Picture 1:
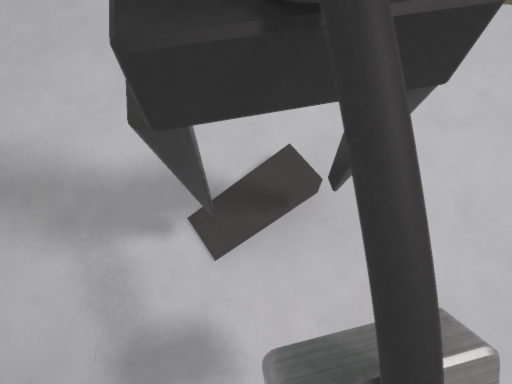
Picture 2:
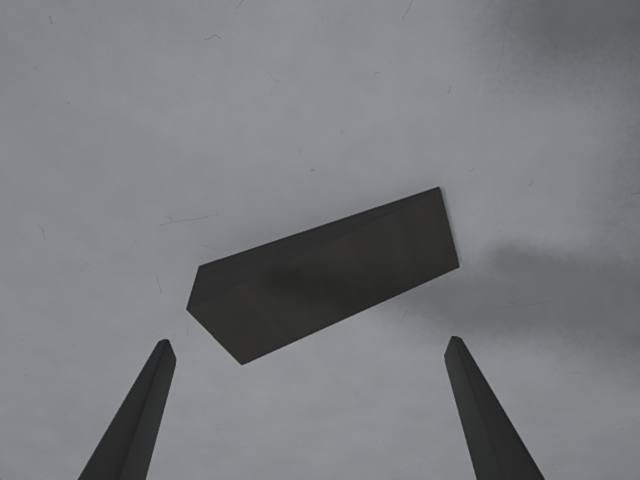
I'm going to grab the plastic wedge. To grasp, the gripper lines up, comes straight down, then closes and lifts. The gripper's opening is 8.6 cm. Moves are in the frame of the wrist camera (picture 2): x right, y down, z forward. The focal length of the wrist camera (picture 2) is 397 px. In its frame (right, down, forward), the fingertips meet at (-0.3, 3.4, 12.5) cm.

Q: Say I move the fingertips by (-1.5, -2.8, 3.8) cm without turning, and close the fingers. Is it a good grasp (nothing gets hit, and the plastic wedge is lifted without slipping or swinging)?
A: No.

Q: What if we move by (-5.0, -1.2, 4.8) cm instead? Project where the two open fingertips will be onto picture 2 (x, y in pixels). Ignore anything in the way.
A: (98, 290) and (297, 289)

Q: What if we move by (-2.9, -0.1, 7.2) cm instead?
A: (167, 306) and (341, 304)
